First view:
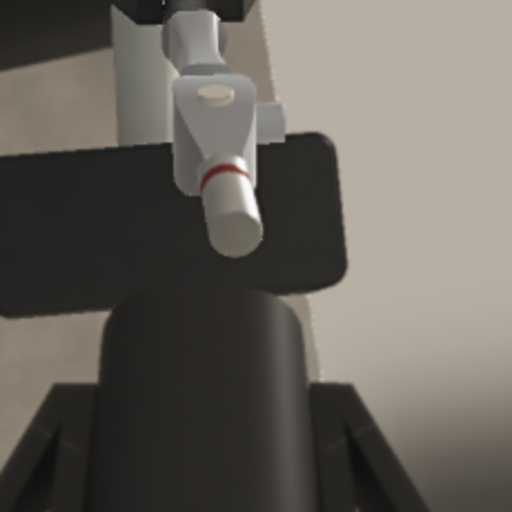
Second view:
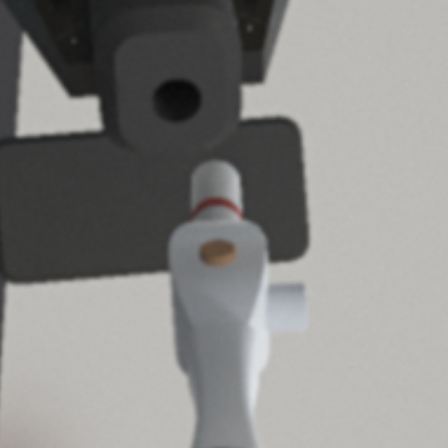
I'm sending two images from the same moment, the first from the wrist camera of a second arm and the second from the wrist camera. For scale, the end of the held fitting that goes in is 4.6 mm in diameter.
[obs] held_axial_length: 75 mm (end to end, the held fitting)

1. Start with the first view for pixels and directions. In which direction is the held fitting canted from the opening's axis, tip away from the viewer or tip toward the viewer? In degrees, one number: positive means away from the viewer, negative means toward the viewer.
-6

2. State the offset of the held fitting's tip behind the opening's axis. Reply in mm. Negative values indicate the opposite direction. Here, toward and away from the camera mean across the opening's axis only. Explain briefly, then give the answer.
Tip at [236, 234], opening at [209, 350]
Gap along the axis ≈ 15.9 mm
Pushed straight in, it lands at [240, 352]
Its miss has a component of 2.6 px away from the viewer
Scale that way ≈ 10.37 px/mm
Offset = 2.6 / 10.37 = 0.3 mm
Answer: 0.3

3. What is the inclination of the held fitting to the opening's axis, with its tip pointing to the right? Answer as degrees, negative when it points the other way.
5

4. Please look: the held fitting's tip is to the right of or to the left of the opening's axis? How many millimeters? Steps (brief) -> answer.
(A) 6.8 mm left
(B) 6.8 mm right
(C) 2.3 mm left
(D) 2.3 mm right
Tip at [236, 234], opening at [209, 350]
Gap along the axis ≈ 15.9 mm
Pushed straight in, it lands at [240, 352]
Its miss has a component of 30.6 px to the right
Scale that way ≈ 13.25 px/mm
Offset = 30.6 / 13.25 = 2.3 mm
Answer: D
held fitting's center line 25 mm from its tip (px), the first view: [210, 117]
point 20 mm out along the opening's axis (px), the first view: [208, 205]
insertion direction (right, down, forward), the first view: [0.00, 0.56, -0.83]
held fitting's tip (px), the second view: [215, 181]
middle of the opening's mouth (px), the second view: [176, 100]
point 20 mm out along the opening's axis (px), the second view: [194, 210]
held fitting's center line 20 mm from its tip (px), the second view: [219, 290]
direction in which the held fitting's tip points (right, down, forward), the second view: [-0.03, -0.54, 0.84]
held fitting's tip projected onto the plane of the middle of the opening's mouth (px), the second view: [199, 97]
